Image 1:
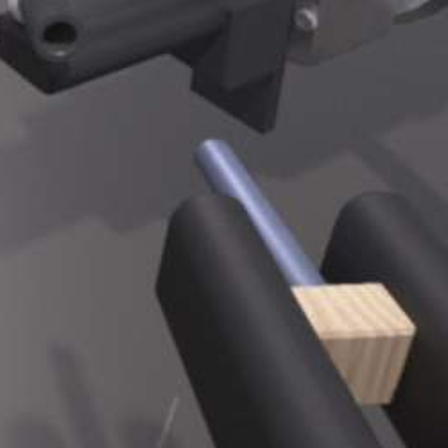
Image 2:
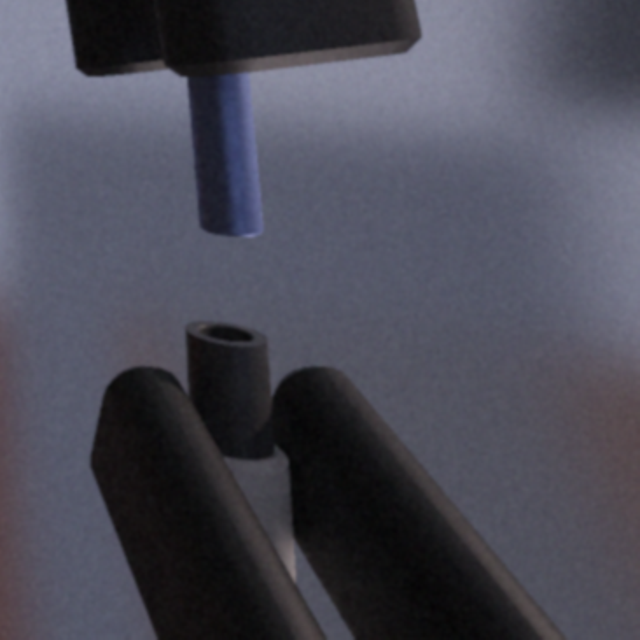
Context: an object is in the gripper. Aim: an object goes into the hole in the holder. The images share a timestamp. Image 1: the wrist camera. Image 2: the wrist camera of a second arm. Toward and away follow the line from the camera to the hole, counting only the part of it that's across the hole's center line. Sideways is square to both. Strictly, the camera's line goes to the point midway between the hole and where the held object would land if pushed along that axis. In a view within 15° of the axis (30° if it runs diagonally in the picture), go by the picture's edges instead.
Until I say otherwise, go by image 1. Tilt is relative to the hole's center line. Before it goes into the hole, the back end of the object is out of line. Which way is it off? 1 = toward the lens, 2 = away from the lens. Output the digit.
2

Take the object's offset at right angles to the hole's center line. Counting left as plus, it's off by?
-12.6 mm

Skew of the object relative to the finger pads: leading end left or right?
left

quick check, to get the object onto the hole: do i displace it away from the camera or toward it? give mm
toward the camera, 20.7 mm

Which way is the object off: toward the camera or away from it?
Away from the camera, 20.7 mm.
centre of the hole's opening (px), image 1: (59, 38)
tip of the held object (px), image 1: (210, 153)
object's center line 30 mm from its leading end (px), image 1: (322, 320)
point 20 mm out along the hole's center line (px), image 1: (91, 102)
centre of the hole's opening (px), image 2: (225, 333)
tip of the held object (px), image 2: (231, 230)
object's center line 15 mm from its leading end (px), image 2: (219, 98)
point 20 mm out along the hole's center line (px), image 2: (217, 188)
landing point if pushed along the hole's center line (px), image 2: (240, 401)
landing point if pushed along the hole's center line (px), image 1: (166, 88)
